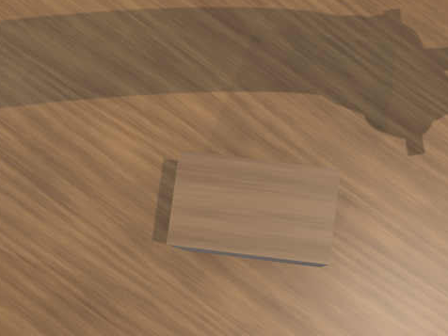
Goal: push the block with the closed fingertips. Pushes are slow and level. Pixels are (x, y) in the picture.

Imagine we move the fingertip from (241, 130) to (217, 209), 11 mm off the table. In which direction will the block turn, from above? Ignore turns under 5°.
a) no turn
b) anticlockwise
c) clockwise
b
